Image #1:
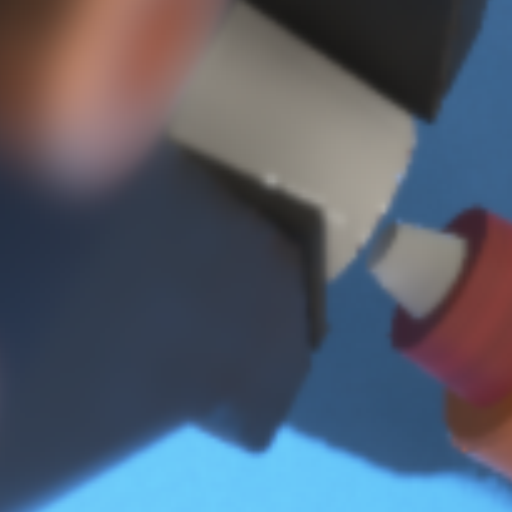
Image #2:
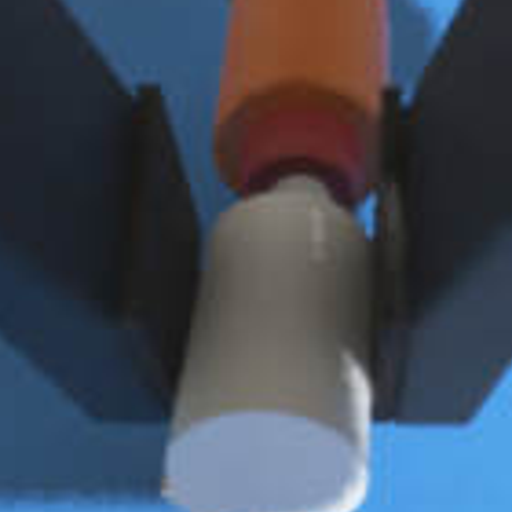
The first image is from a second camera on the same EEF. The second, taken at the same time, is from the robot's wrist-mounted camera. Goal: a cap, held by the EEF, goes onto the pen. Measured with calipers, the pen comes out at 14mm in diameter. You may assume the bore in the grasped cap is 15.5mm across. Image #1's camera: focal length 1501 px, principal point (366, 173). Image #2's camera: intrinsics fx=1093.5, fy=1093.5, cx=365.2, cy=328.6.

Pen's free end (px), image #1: (382, 245)
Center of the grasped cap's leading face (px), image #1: (344, 213)
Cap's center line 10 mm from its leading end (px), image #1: (232, 140)
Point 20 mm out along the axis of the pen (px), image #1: (151, 107)
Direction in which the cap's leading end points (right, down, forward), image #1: [0.80, 0.54, 0.27]
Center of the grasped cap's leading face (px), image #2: (291, 255)
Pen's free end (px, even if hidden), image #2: (298, 231)
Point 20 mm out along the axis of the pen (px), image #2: (289, 375)
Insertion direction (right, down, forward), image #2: [0.00, -0.74, 0.67]
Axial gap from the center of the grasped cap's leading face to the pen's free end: 3.8 mm
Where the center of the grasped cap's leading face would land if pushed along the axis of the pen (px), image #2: (292, 231)
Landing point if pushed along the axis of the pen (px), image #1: (386, 238)
